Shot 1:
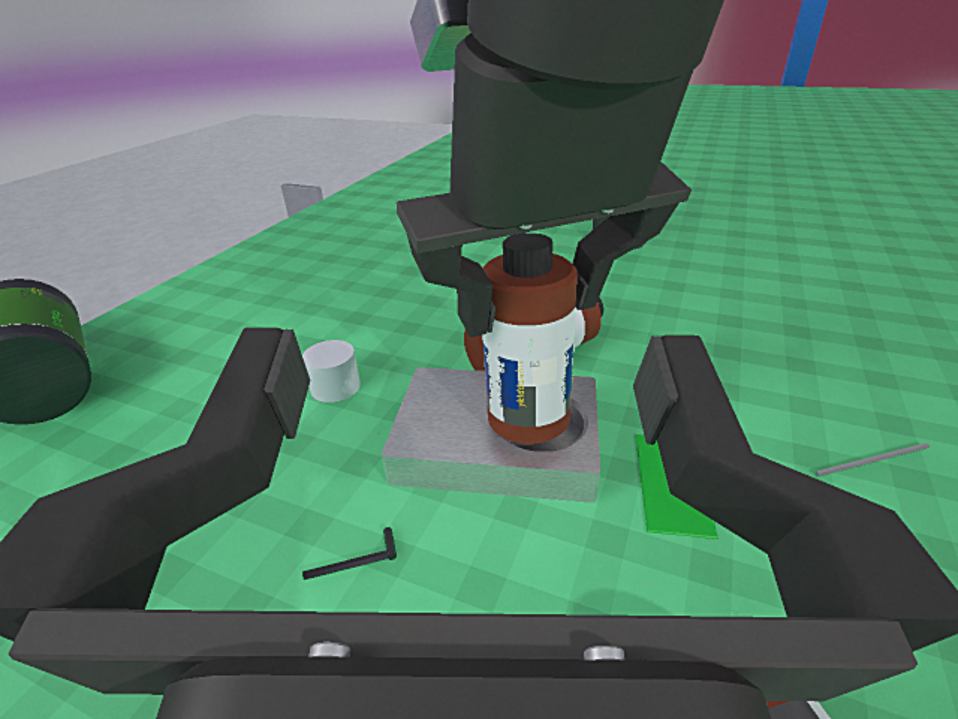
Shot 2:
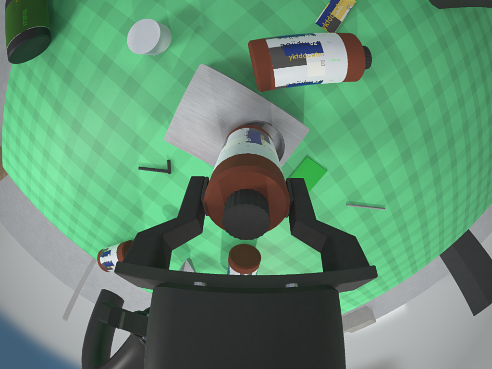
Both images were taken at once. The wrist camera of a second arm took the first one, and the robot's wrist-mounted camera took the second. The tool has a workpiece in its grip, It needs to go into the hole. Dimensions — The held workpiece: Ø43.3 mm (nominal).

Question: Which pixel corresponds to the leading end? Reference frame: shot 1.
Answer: (528, 418)
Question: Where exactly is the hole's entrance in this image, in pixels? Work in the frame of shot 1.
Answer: (540, 418)
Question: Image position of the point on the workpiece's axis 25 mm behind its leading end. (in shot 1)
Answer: (528, 380)
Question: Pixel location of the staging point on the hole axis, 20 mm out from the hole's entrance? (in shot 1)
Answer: (541, 389)
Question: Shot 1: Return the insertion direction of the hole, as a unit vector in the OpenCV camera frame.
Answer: [0.03, 0.82, 0.57]
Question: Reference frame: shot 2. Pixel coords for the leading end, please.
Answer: (248, 148)
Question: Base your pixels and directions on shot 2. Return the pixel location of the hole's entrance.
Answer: (256, 147)
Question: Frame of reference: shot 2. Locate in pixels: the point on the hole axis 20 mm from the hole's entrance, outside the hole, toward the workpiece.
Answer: (257, 156)
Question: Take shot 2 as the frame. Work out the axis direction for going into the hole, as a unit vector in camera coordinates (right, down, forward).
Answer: [0.00, -0.53, 0.85]
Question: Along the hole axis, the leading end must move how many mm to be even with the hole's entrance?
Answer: 2 mm
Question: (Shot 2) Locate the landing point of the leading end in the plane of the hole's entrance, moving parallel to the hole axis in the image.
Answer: (248, 147)
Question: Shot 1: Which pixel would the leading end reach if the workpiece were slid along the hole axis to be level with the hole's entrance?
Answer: (528, 421)
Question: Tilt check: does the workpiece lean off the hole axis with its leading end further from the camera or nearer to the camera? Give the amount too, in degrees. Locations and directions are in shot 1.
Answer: nearer, 1°
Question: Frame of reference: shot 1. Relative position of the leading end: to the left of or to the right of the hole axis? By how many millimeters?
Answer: left, 6 mm
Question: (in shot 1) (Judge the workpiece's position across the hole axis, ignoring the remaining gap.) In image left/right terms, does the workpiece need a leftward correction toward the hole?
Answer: No
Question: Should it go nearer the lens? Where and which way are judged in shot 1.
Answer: No
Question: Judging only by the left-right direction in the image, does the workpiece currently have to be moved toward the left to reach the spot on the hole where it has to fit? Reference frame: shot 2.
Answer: No
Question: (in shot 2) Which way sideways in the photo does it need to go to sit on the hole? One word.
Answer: right
